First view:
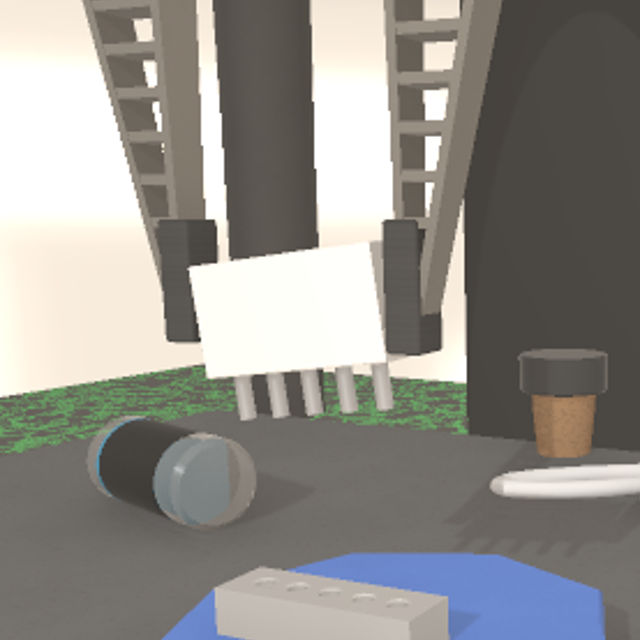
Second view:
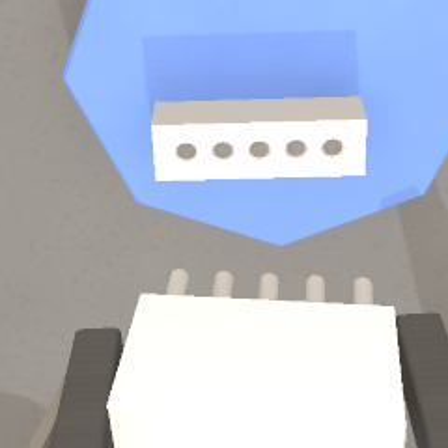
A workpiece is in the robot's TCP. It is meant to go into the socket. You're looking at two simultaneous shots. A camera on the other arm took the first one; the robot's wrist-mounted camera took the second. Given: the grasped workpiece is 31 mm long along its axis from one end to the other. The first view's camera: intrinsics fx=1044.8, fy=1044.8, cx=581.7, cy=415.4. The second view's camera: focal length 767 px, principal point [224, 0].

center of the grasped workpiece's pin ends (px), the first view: [315, 413]
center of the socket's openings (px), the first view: [329, 592]
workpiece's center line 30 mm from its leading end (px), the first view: [290, 257]
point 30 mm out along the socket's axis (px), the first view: [323, 446]
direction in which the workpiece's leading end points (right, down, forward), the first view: [0.12, 0.98, 0.14]
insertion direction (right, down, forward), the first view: [0.00, 0.98, 0.18]
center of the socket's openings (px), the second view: [259, 150]
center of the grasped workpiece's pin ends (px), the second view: [269, 280]
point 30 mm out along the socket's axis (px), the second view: [266, 243]
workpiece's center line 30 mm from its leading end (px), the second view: [254, 436]
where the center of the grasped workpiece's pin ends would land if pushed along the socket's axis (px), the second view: [260, 158]
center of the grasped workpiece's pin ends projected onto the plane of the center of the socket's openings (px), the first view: [323, 595]
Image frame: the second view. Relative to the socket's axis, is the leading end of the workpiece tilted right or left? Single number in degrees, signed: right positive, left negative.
+7
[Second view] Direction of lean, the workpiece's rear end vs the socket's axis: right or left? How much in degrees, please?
left, 7°
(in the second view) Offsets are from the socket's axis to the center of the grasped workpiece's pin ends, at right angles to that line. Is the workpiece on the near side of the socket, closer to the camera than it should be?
No
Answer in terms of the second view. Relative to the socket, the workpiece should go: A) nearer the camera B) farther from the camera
A
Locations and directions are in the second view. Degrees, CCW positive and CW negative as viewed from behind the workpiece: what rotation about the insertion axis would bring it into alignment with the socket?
-2°
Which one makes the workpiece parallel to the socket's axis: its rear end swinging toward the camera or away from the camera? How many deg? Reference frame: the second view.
0°
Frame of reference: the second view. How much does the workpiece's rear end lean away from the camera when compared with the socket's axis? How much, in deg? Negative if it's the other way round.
0
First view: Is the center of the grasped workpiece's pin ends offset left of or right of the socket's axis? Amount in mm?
left, 1.2 mm
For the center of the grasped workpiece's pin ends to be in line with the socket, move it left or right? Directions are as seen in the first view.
right
